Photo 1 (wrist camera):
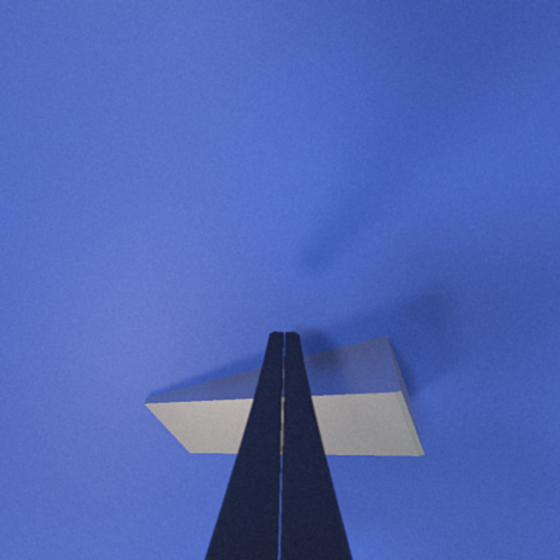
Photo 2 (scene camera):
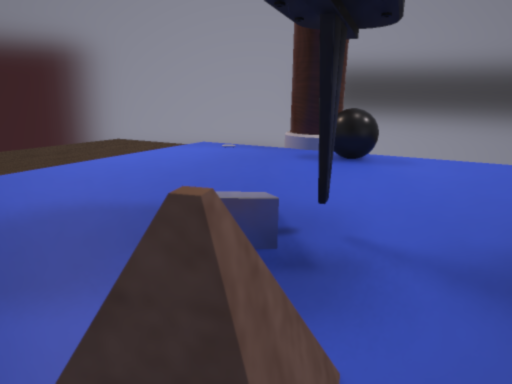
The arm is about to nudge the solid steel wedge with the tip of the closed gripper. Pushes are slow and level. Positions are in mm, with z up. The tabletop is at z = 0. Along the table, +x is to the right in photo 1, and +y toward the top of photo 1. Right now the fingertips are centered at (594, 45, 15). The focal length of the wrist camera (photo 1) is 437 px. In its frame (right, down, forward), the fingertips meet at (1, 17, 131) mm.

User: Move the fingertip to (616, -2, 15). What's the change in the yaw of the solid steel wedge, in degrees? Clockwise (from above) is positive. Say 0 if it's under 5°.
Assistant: 27

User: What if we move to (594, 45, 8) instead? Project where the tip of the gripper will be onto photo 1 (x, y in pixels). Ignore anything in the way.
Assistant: (284, 319)
